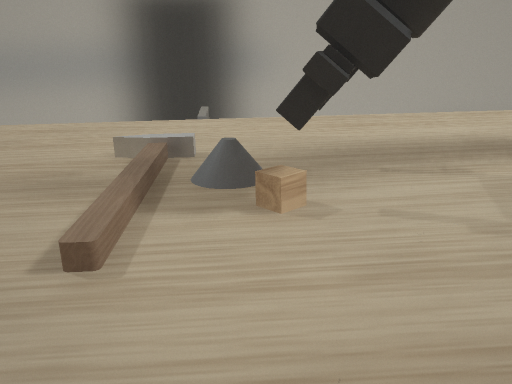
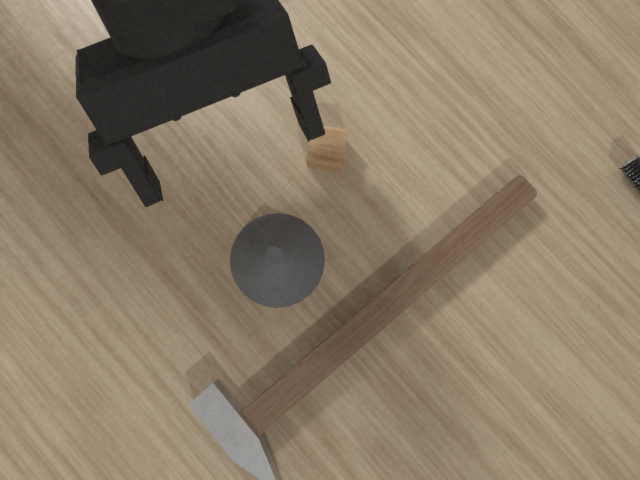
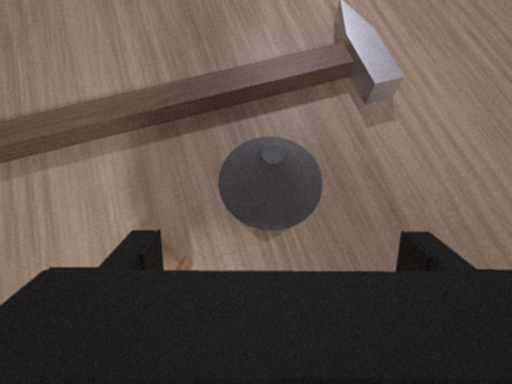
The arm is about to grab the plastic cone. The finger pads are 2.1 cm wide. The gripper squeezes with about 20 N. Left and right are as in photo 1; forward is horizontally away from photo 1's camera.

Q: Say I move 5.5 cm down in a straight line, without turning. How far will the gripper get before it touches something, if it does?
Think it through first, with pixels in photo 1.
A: Path of the gripper's tip: [301, 109] to [300, 177]
Height above the table: 5.8 cm to 0.3 cm
After 2.8 cm, a finger hits the cube at [299, 169].
Answer: About 2.8 cm
